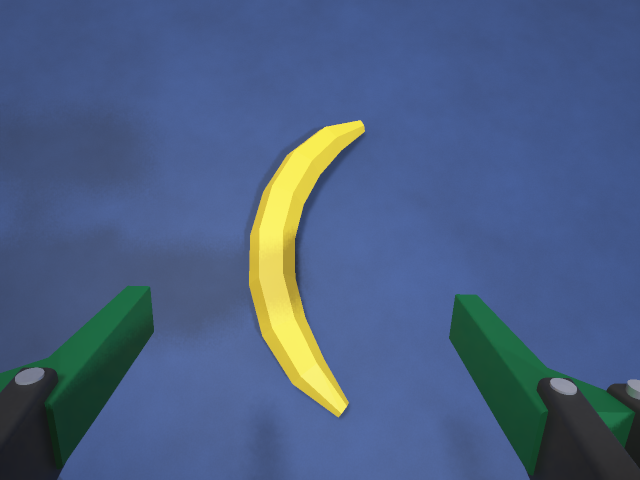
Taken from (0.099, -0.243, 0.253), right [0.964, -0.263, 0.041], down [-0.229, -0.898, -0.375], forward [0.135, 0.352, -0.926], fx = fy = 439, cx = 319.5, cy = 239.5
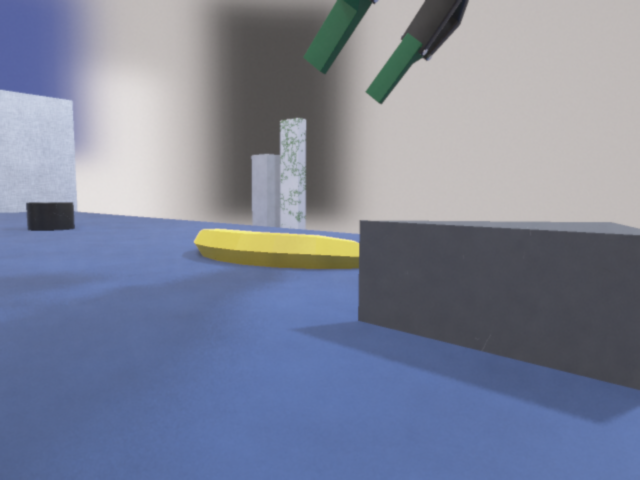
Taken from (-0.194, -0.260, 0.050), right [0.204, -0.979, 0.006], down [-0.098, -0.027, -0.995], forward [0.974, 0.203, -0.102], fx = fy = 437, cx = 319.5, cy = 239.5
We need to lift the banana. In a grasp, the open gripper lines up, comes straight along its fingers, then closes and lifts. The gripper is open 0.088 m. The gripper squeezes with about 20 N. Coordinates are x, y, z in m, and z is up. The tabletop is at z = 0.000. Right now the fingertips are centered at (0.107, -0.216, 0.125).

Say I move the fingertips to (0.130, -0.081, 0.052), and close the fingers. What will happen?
The fingers miss it, and close on air.

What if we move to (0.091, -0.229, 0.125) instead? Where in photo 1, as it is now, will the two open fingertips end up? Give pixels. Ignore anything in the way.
(99, 369) and (416, 375)

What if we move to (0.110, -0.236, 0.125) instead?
(170, 376) and (486, 383)
